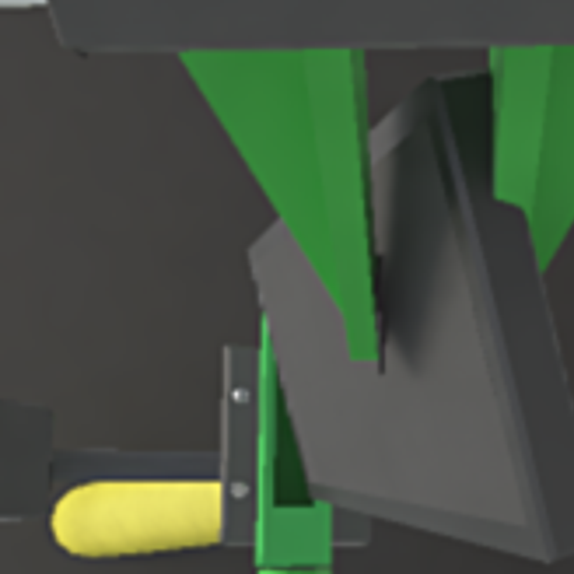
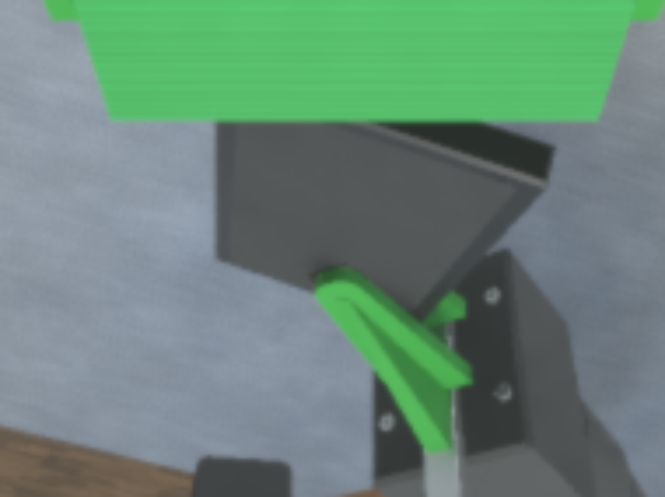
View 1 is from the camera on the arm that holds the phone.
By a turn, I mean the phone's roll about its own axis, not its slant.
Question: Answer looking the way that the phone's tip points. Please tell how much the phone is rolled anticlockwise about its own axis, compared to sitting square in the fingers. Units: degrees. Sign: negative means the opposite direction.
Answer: 14.1
